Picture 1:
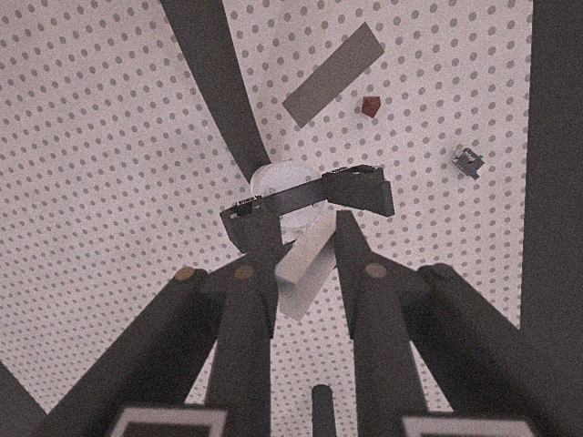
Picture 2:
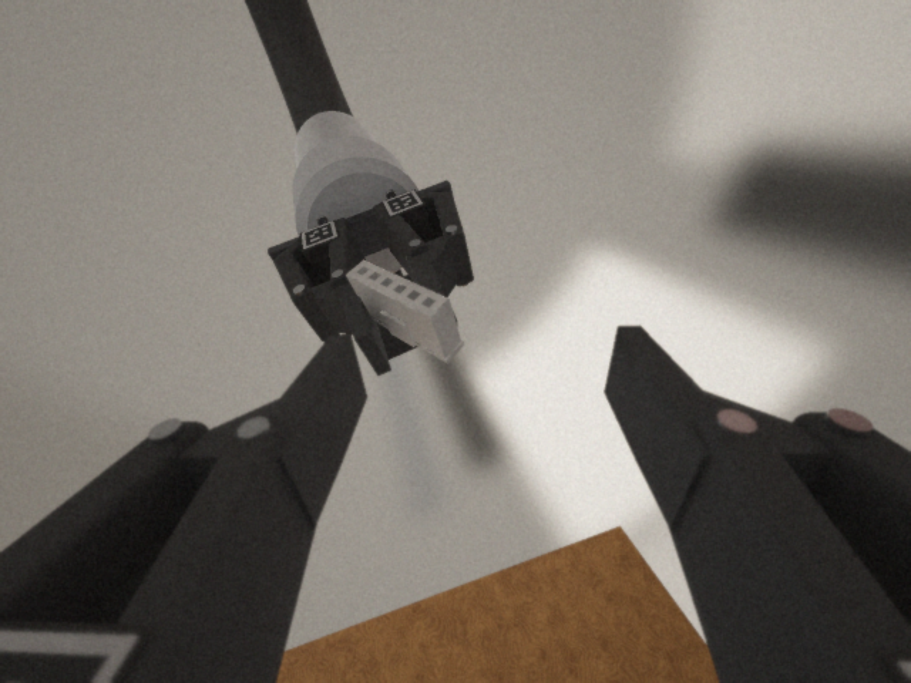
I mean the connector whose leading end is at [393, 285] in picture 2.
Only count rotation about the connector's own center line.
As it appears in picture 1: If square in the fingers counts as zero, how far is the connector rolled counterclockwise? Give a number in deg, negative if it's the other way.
-30
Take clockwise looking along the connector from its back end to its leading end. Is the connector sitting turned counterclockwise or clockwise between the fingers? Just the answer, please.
clockwise
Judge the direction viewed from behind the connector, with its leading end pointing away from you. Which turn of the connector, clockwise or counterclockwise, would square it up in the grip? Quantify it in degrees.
counterclockwise, 30 degrees
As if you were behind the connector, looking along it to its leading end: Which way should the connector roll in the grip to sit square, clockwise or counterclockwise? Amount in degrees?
counterclockwise, 30 degrees
